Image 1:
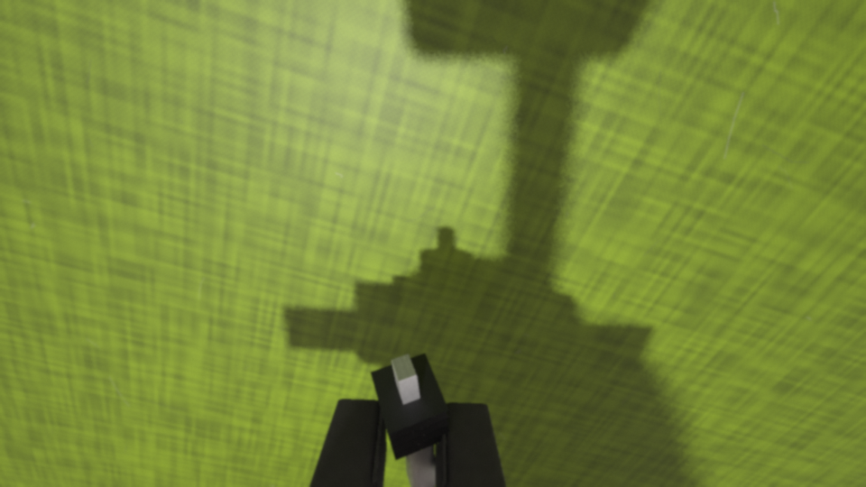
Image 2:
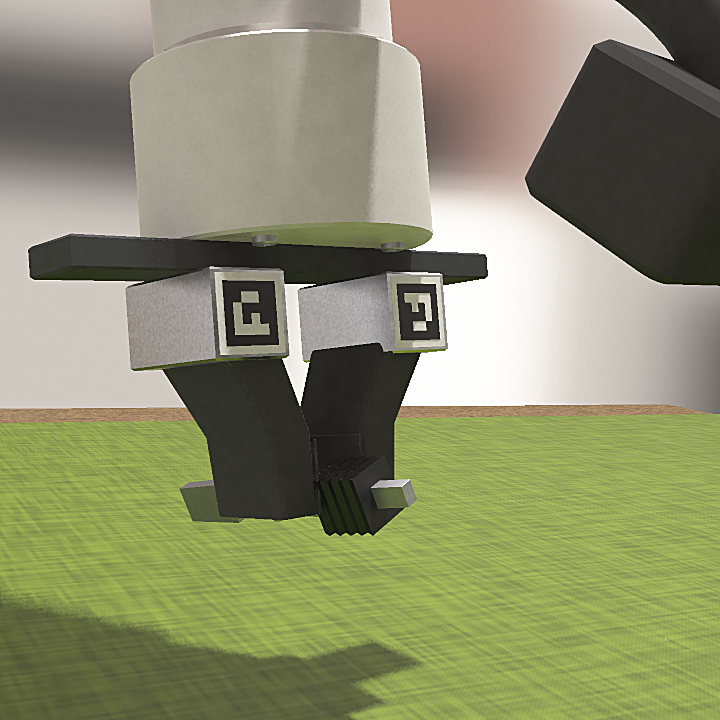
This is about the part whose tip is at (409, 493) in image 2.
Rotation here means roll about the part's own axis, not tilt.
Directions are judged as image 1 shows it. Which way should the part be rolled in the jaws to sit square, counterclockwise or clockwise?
clockwise
